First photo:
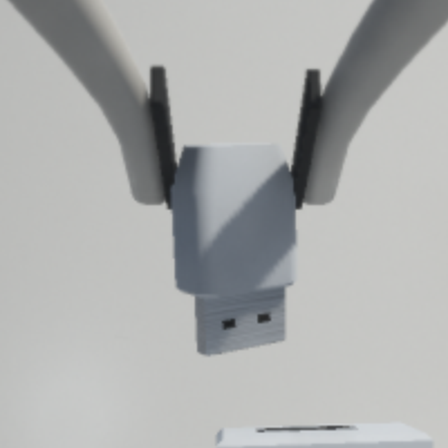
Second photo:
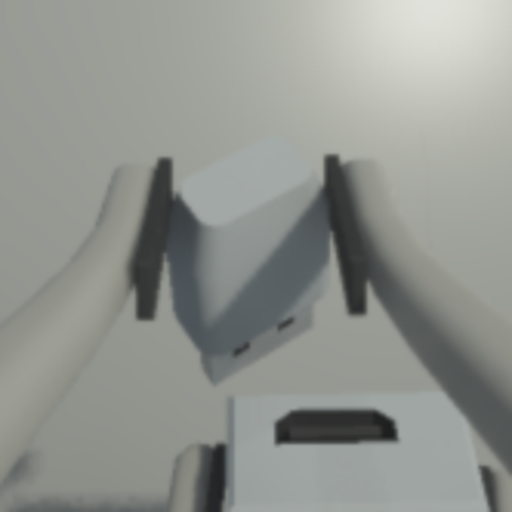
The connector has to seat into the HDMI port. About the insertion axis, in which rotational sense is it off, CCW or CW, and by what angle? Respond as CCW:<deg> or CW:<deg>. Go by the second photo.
CCW:32
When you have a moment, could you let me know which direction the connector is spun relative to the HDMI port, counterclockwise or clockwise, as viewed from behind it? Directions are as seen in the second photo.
Counterclockwise
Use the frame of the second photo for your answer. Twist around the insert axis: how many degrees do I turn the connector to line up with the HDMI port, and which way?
32°, clockwise
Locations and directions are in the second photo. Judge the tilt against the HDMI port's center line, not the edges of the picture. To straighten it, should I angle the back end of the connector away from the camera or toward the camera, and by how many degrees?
Away from the camera, 15 degrees
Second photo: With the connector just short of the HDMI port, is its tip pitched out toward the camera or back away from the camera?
Back away from the camera
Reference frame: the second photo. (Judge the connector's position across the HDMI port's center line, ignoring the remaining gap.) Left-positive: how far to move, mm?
-10 mm
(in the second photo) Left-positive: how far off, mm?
10 mm
